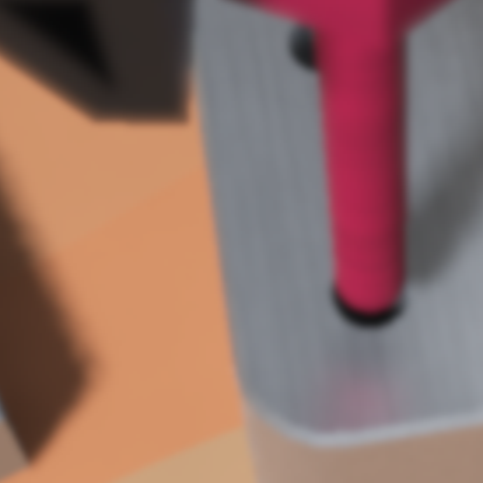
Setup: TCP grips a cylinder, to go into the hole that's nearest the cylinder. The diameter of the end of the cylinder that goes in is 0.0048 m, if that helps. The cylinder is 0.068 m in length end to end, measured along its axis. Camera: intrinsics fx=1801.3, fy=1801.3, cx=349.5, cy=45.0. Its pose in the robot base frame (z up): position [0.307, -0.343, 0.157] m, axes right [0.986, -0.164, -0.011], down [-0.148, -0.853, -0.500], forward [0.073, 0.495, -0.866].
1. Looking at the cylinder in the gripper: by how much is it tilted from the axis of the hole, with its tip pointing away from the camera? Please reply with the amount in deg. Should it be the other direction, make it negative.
0

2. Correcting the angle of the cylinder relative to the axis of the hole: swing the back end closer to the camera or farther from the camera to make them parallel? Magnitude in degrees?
0°

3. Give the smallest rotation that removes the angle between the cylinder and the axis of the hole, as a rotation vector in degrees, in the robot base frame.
[0, 1, 0]

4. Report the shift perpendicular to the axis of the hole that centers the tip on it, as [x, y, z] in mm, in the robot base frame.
[0.3, 1.7, 0.0]

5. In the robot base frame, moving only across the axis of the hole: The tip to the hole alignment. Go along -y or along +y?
+y

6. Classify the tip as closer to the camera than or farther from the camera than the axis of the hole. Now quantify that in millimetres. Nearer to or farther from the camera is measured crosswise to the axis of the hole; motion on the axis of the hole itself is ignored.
1.8 mm closer

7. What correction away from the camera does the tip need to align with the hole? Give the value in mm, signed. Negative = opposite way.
1.8

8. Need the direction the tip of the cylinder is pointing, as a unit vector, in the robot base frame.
[0.01, 0.00, -1.00]
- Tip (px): (370, 275)
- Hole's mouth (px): (370, 292)
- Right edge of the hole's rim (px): (410, 292)
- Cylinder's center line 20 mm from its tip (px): (365, 140)
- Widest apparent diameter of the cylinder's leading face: 72 px
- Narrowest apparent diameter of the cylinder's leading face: 66 px
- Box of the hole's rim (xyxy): [331, 255, 410, 329]
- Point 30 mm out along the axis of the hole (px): (370, 89)
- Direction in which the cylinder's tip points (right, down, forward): [0.03, 0.50, 0.87]
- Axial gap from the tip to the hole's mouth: 7.2 mm
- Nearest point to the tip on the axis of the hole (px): (370, 251)
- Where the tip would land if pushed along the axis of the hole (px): (370, 315)
